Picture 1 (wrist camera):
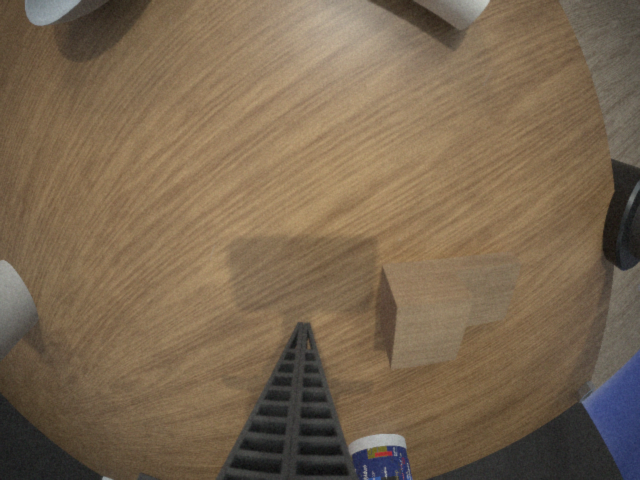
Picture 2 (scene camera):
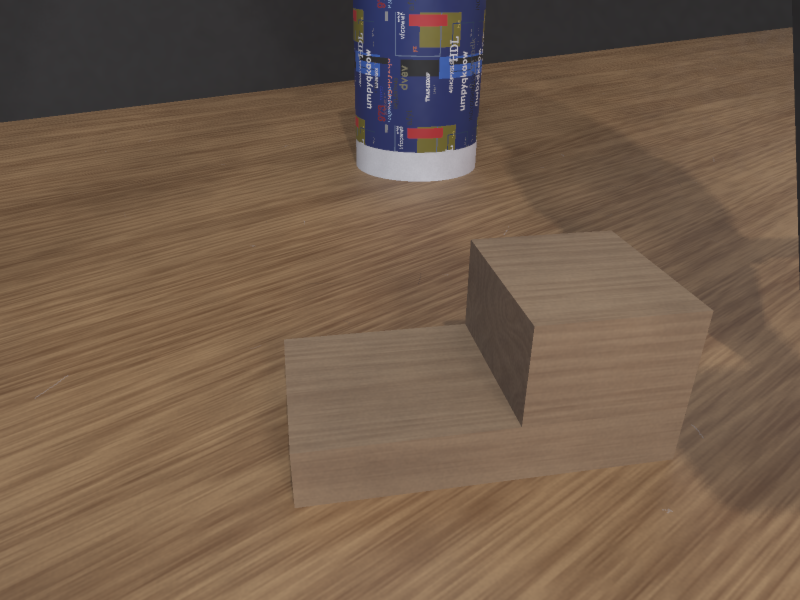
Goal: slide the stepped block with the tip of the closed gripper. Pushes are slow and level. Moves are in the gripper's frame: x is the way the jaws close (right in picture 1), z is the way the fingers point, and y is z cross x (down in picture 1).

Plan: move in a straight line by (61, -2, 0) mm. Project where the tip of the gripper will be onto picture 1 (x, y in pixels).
(420, 320)

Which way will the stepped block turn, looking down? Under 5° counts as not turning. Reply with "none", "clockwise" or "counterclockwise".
none
